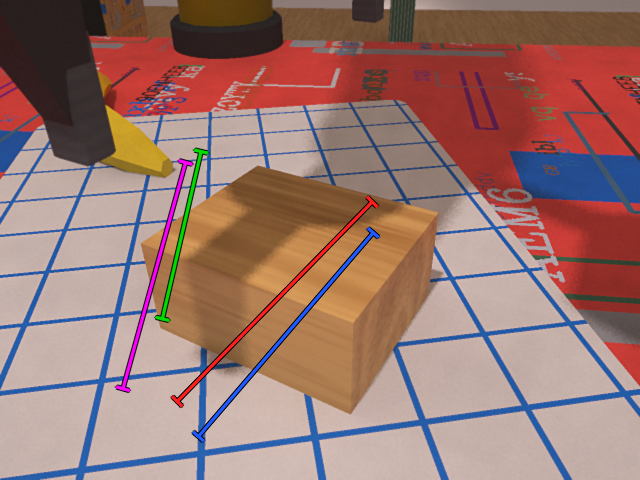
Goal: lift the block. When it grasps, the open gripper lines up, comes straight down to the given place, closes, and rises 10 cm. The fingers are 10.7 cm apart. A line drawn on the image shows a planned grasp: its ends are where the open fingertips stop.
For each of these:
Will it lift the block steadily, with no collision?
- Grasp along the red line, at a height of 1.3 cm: Yes.
